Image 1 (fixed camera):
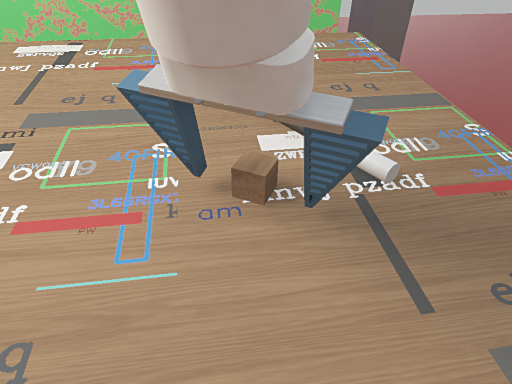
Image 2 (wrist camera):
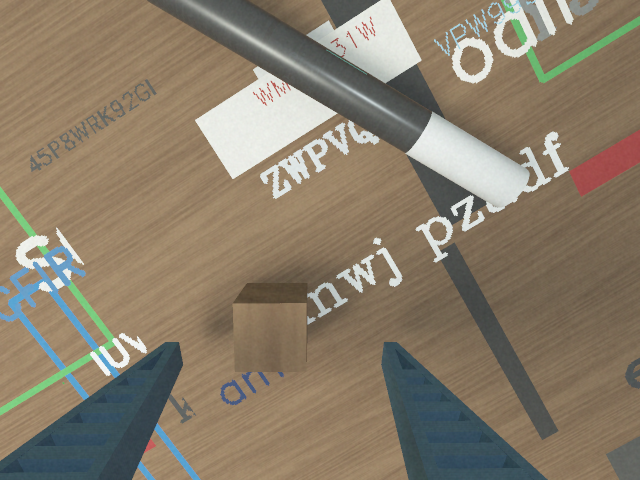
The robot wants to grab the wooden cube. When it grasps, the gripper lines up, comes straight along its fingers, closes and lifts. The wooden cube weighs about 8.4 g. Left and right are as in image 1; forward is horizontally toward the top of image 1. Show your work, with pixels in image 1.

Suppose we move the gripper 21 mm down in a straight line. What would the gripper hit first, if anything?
Path of the gripper's tip: (253, 185) to (252, 210)
Height above the table: 14 mm to -8 mm
After 13 mm, a finger hits the table at (201, 192).
Answer: The table
